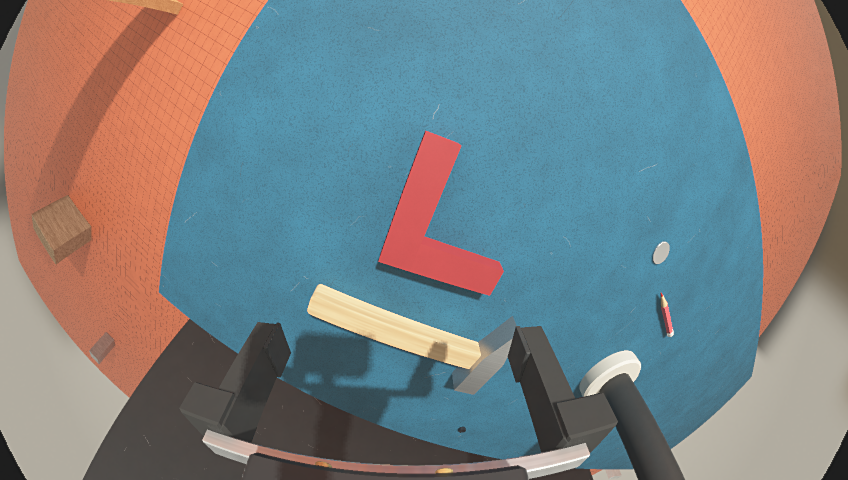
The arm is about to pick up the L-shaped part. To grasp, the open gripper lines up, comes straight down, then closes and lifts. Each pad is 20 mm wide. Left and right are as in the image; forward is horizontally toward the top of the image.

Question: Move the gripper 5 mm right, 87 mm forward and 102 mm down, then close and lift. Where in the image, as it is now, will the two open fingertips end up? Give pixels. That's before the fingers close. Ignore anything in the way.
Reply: (330, 129) and (489, 128)

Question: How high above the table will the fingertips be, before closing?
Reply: 2 mm

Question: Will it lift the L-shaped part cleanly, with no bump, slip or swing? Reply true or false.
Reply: false

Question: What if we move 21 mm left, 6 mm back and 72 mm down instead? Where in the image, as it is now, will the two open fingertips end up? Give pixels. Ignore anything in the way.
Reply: (298, 271) and (451, 273)

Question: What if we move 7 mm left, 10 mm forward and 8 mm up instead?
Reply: (262, 332) and (505, 339)
